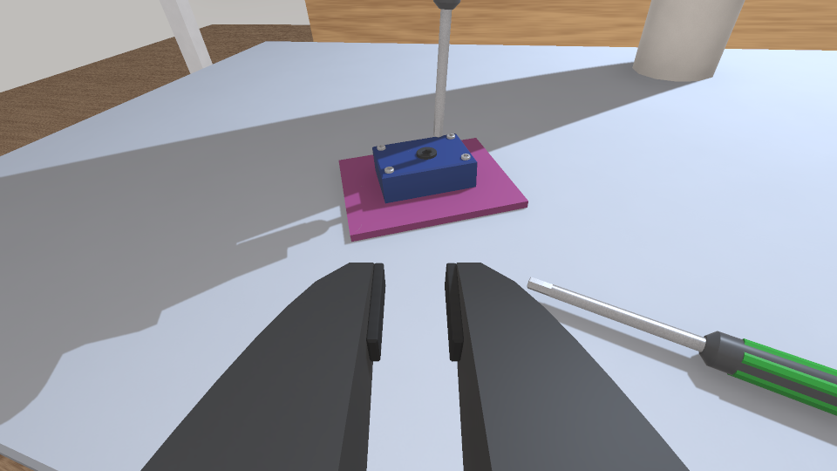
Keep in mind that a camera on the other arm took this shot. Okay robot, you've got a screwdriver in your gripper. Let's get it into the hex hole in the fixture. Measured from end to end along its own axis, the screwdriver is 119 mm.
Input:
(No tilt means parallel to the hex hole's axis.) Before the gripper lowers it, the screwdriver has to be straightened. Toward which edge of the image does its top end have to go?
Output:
Left

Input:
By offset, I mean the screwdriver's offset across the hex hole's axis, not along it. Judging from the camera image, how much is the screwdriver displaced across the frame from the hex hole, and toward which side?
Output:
7.1 mm toward the right

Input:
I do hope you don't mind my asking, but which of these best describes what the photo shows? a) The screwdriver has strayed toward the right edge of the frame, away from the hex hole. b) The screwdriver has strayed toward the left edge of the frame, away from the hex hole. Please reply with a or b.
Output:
a

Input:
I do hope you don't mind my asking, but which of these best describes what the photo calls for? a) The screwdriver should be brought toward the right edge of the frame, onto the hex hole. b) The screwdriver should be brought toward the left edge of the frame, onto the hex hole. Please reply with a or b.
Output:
b

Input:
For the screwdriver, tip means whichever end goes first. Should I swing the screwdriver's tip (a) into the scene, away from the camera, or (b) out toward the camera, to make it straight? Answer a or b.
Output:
a
